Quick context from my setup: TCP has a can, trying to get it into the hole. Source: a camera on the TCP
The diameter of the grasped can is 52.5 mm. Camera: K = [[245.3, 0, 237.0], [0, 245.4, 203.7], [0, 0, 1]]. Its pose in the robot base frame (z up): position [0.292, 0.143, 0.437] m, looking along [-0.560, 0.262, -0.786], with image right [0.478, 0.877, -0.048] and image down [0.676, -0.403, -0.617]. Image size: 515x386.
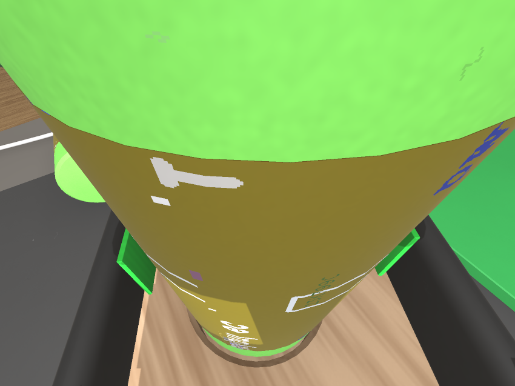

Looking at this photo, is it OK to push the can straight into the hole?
Yes. It's lined up and straight, so push it straight in.
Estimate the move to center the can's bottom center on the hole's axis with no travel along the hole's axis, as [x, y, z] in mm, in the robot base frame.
[-0.1, -0.2, 0.0]
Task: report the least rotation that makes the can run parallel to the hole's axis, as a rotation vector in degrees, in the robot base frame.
[0, -1, 0]
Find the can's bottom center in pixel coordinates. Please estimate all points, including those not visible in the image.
[254, 282]
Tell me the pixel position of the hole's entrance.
[254, 284]
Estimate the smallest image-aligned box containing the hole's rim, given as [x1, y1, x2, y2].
[190, 230, 320, 360]
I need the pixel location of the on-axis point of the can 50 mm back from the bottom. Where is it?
[257, 211]
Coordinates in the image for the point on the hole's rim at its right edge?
[319, 287]
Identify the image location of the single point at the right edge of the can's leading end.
[314, 285]
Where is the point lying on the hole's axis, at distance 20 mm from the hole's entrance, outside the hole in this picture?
[254, 264]
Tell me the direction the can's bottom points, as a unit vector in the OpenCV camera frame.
[0.04, 0.60, 0.80]
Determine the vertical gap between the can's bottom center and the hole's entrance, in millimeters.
2.6 mm
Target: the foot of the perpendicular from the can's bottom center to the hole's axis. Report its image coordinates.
[254, 282]
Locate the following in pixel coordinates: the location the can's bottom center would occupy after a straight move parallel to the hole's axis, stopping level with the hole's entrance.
[254, 284]
